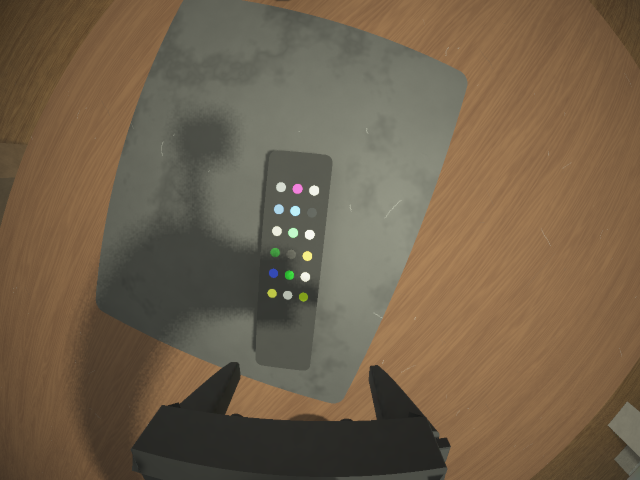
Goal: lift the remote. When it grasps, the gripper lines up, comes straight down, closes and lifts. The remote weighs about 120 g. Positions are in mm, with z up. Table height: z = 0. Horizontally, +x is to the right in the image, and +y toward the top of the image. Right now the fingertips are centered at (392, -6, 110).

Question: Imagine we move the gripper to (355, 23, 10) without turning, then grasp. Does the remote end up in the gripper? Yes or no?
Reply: No
